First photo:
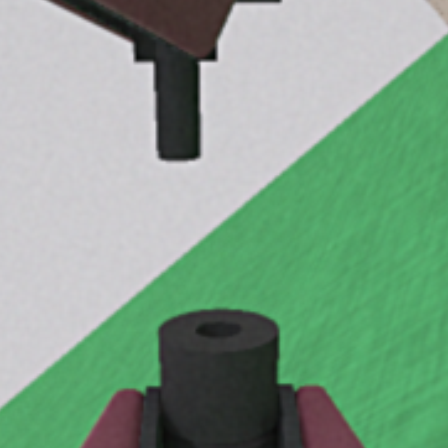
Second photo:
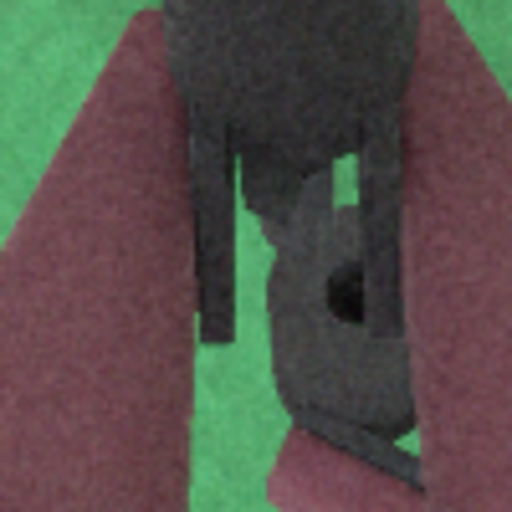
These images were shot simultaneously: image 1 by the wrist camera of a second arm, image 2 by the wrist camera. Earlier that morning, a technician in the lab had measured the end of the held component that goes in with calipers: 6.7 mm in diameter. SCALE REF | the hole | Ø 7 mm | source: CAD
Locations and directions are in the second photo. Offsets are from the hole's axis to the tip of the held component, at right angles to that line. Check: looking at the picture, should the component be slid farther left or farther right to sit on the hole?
Farther right

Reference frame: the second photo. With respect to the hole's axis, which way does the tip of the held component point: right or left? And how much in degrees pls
0°

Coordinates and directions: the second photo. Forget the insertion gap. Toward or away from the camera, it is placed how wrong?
Too much toward the camera

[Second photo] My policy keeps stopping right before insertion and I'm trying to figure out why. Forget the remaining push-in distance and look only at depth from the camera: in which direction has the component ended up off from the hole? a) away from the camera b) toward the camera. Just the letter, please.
b
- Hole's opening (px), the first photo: [218, 329]
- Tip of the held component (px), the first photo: [179, 157]
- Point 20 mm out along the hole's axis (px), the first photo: [215, 201]
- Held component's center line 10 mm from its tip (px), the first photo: [177, 88]
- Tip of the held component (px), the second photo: [297, 221]
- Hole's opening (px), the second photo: [360, 291]
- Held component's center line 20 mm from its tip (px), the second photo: [294, 123]
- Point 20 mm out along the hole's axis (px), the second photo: [363, 213]
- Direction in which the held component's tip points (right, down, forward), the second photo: [0.01, 0.51, 0.86]
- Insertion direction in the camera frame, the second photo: [0.01, 0.51, 0.86]
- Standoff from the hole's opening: 25.7 mm
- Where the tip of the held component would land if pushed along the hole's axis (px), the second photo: [301, 321]
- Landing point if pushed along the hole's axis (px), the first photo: [185, 320]

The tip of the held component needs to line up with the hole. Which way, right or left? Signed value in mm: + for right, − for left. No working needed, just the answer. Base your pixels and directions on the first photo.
5.1

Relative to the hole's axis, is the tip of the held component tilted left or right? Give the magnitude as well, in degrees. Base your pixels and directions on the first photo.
0°
